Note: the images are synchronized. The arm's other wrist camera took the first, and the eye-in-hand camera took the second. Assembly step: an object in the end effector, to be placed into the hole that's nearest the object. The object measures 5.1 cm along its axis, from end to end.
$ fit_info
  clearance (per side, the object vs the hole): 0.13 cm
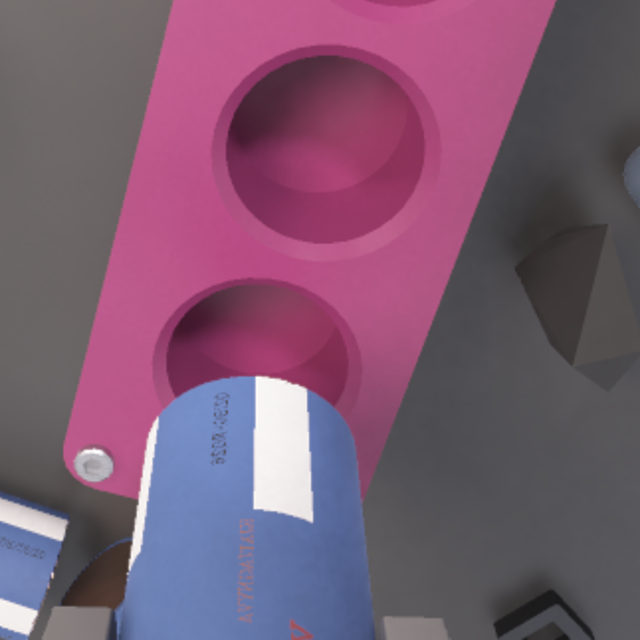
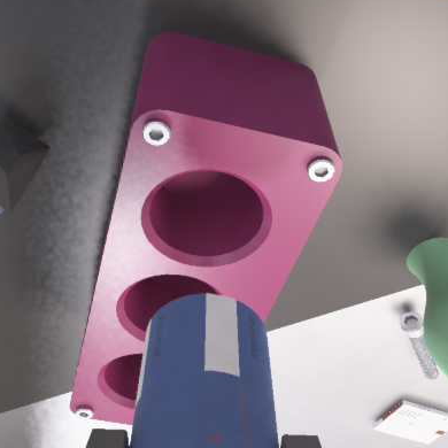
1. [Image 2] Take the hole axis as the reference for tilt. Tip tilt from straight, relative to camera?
9° away from the camera.
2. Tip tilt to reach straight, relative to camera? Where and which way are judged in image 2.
9° toward the camera.
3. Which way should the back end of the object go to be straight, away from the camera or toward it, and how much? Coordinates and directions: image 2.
Away from the camera, 9 degrees.
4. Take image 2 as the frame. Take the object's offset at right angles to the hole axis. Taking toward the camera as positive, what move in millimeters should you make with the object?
6.6 mm
